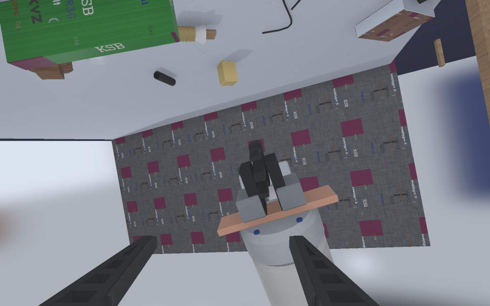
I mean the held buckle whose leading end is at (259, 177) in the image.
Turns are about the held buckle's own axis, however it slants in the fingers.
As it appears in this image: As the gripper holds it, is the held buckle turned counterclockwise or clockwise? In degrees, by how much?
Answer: Clockwise, 6 deg
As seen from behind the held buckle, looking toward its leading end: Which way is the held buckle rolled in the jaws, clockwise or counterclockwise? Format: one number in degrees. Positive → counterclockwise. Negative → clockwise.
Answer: 6
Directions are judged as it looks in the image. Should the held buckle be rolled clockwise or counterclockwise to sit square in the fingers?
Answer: Counterclockwise
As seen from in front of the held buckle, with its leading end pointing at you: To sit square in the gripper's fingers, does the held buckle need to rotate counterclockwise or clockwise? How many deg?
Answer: Counterclockwise, 6 deg
